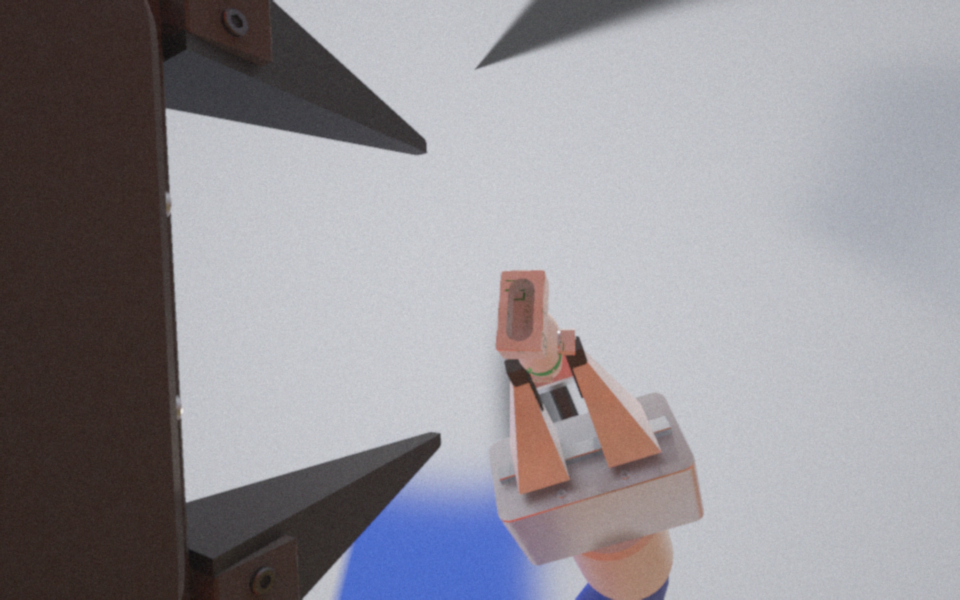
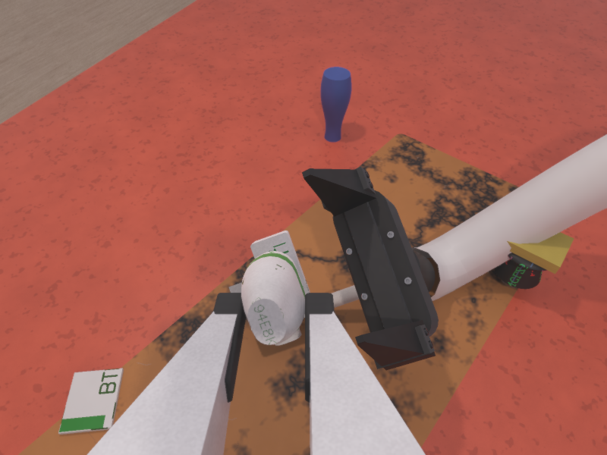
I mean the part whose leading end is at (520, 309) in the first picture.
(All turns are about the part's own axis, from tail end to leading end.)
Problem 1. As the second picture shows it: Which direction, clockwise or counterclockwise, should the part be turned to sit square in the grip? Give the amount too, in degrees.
Clockwise, 19.9 deg
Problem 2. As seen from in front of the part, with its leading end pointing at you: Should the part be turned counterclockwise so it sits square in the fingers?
Yes
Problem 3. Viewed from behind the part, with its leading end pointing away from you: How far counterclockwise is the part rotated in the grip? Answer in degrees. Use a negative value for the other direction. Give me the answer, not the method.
19.9
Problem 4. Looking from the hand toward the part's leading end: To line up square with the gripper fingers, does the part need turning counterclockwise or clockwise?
Clockwise
